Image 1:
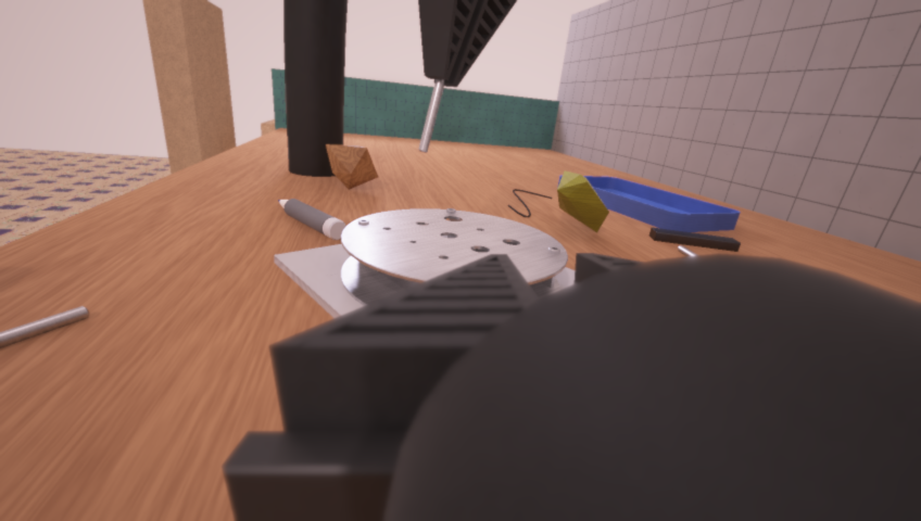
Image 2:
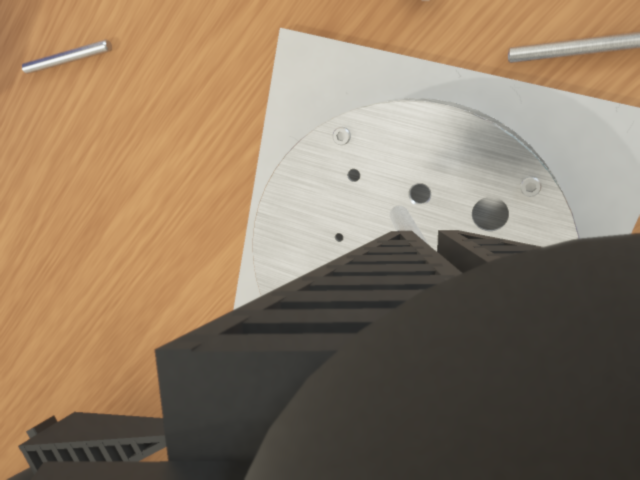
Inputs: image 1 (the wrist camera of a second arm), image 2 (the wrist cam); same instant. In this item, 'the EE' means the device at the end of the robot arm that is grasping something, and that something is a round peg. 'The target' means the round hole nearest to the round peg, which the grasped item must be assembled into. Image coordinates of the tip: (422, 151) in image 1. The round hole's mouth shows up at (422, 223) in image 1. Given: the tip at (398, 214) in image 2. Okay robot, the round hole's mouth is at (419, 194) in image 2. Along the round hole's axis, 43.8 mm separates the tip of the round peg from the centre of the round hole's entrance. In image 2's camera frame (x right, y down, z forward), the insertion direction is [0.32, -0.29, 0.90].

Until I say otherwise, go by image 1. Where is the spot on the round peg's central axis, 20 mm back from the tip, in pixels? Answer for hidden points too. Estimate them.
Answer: (431, 118)

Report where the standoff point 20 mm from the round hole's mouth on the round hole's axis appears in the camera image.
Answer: (424, 192)

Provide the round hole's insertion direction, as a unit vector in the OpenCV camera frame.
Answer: [-0.10, 0.93, 0.36]

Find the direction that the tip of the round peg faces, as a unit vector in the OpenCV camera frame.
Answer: [-0.26, 0.96, 0.10]

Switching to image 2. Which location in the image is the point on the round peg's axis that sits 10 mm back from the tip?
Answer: (403, 223)

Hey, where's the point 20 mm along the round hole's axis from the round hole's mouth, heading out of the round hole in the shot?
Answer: (411, 206)

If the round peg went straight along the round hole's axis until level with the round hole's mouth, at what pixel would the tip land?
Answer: (419, 185)

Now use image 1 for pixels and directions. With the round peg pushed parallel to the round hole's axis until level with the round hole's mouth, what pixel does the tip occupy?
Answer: (418, 222)

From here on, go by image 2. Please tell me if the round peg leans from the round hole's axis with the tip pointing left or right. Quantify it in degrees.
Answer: Left, 18 degrees

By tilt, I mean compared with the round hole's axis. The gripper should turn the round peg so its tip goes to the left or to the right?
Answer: So the tip goes to the right.

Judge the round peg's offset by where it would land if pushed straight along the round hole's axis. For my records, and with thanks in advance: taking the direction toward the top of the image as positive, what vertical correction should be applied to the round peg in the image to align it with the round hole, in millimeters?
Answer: -3 mm

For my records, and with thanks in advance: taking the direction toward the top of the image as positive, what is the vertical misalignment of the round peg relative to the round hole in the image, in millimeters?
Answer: +3 mm

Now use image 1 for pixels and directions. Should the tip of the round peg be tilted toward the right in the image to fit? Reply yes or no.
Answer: yes

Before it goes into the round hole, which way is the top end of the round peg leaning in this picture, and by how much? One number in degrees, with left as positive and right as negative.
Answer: -11°

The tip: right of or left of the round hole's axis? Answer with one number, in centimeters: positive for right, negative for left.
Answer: -0.3

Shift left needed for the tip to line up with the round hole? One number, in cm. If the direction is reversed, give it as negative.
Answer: -0.3
